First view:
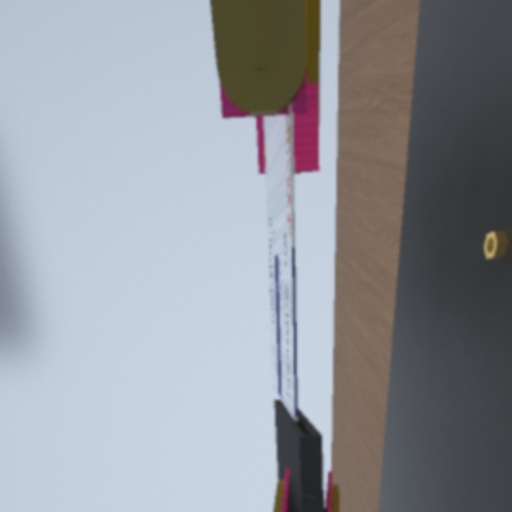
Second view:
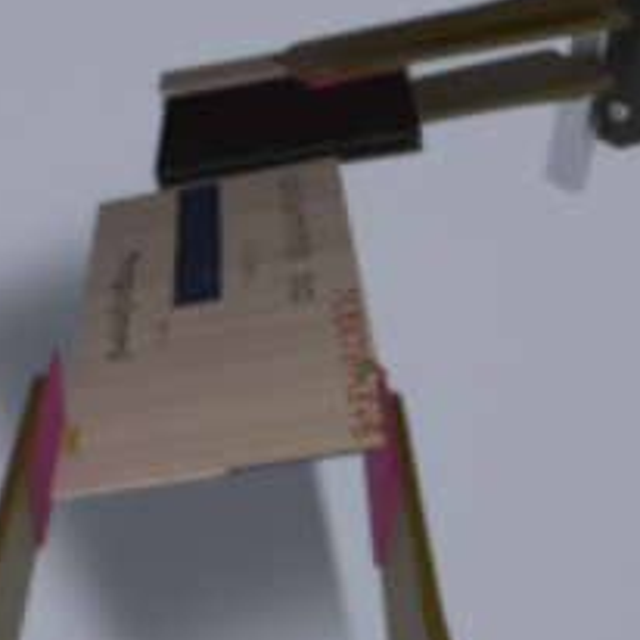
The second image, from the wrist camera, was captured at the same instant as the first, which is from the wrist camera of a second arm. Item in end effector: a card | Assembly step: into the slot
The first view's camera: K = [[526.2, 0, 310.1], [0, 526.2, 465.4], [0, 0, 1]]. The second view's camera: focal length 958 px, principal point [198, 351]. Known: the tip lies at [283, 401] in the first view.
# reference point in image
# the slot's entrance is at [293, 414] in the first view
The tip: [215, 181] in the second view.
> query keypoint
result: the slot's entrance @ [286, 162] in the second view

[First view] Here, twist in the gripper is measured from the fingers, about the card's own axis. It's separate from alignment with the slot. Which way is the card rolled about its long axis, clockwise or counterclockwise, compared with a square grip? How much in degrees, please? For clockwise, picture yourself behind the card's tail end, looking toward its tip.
Counterclockwise, 14°

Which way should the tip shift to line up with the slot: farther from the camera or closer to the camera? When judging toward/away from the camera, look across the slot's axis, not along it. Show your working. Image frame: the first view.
The first view: tip at [283, 401], slot at [293, 414]
The second view: tip at [215, 181], slot at [286, 162]
Let g be the gap along the axis, d the offset away from the first view's camera, and s the offset to the right in the first view
s ≈ -3.1 mm
In the first view it looks 4.2 mm out along the axis: 0.98 g + 0.18 d = 4.2
In the second view it looks -15.7 mm across the axis (right is positive): -1.0 d = -15.7
Solving: g = 1.4 mm, d = 15.7 mm
Answer: Closer

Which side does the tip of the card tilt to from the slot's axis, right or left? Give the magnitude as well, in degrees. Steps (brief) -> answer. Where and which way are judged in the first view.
Tip at [283, 401]
50 mm back along its center line: [278, 230]
If it were straight, that would be at [275, 231]
The difference has a component of 3.4 px right
At about 3.45 px/mm, that's 3.4 / 3.45 = 1.0 mm
Its tail end leans asin(1.0 / 50) = 1° that way, so its tip points left
Answer: Left, 1°

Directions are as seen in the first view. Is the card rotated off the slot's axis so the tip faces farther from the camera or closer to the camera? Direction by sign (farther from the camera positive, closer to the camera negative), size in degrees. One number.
2

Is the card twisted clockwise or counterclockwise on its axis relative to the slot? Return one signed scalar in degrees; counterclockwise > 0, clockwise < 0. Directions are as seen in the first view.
1

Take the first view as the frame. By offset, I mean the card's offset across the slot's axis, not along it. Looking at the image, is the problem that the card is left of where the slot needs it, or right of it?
It's left of it.

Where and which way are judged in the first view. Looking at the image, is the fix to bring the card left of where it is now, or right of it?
The fix is to bring it right.
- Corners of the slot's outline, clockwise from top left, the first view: [280, 400], [285, 400], [312, 433], [305, 434]
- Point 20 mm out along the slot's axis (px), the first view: [291, 343]
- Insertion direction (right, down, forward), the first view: [0.03, 0.96, 0.28]
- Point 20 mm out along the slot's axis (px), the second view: [288, 214]
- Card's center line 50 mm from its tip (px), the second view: [217, 324]
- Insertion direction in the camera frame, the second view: [0.05, -0.67, 0.74]
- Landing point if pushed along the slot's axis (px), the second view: [216, 178]
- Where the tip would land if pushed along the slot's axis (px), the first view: [283, 405]

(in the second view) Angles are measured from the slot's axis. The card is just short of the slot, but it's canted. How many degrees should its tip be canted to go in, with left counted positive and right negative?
-2°

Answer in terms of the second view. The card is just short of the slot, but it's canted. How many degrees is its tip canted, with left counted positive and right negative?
+2°
